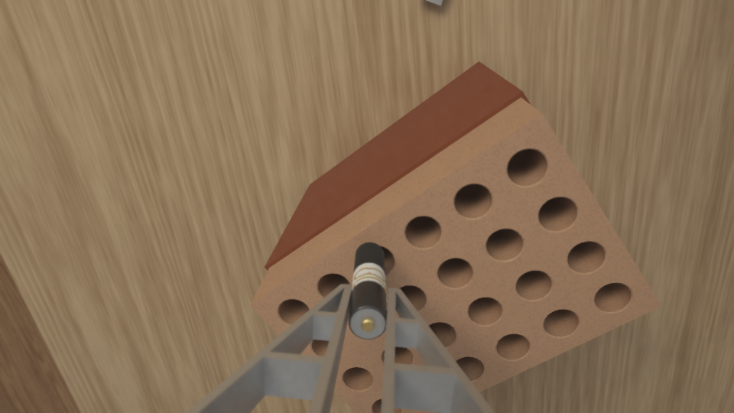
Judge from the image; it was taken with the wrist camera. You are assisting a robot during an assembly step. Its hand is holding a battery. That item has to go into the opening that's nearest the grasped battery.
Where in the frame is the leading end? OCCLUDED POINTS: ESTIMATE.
(369, 255)

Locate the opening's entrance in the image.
(377, 261)

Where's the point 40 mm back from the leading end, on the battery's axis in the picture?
(368, 315)

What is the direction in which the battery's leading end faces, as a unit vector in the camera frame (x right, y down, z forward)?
[0.02, -0.32, 0.95]

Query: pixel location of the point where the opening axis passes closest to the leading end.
(376, 267)

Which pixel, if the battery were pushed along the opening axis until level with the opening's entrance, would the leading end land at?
(370, 249)

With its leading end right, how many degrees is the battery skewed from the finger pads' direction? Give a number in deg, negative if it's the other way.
-3

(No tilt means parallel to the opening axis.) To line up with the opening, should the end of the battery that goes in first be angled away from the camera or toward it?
toward

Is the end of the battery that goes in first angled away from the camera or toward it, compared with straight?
away

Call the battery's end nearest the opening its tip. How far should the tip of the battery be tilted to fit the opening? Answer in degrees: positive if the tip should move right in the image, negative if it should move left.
+3°

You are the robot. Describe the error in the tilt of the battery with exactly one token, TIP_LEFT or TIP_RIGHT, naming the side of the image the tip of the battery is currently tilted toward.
TIP_LEFT

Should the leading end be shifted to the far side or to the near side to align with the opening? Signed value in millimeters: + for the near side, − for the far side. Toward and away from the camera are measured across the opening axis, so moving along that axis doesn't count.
-5

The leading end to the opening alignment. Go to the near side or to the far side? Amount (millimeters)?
far side, 5 mm

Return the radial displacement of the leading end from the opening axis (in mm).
6 mm
